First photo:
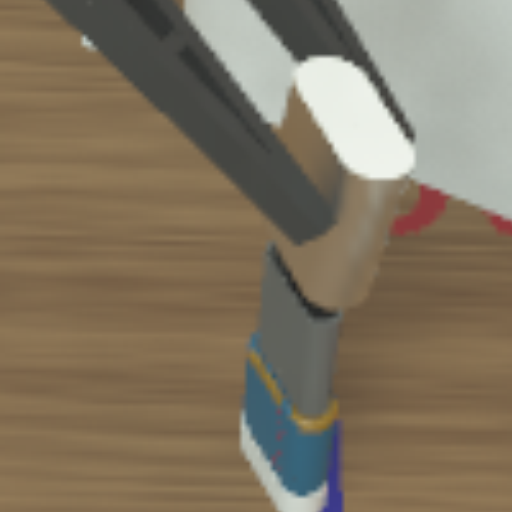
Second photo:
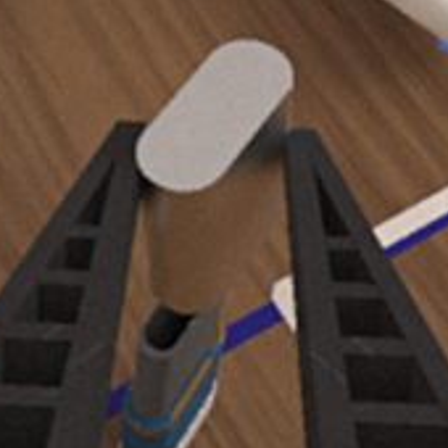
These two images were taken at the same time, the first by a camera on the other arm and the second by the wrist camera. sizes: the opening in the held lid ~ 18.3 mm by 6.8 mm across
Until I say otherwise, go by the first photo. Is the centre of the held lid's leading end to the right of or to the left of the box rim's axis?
right
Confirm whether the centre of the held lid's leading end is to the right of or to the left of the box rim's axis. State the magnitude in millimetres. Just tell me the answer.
1 mm right
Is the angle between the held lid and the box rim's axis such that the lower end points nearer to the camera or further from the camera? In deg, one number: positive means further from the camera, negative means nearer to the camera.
-2
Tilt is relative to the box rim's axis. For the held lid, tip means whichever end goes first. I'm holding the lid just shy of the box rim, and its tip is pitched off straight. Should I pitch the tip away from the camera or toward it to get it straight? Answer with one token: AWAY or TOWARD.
AWAY
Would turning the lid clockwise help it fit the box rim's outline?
No.
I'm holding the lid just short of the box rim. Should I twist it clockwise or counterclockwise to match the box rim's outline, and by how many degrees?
Counterclockwise, 3 degrees.
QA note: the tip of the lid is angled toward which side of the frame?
Left
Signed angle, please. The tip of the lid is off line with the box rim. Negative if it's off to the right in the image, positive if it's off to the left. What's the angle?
7°
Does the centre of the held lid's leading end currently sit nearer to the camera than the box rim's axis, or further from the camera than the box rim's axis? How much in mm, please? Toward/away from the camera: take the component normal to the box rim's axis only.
4 mm nearer
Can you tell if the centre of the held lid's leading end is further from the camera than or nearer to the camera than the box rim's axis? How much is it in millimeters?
4 mm nearer
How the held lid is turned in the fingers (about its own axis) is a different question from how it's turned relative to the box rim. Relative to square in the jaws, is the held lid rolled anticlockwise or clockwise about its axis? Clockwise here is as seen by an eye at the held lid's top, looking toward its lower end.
clockwise
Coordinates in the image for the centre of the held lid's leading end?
(313, 249)
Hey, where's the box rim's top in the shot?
(303, 280)
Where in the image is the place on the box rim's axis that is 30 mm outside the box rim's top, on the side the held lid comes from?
(320, 125)
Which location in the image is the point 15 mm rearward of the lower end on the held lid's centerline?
(337, 169)
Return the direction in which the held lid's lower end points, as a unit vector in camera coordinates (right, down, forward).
[-0.14, 0.57, 0.81]
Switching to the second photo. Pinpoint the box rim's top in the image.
(184, 299)
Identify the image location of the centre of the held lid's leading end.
(218, 239)
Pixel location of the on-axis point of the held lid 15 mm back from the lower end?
(217, 164)
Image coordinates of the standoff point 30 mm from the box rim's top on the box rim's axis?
(202, 177)
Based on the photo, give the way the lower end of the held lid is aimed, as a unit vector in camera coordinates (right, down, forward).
[0.02, 0.69, 0.72]
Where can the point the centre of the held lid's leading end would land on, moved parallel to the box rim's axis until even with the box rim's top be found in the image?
(210, 281)
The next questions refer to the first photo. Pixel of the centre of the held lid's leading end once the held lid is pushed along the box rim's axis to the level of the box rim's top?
(306, 303)
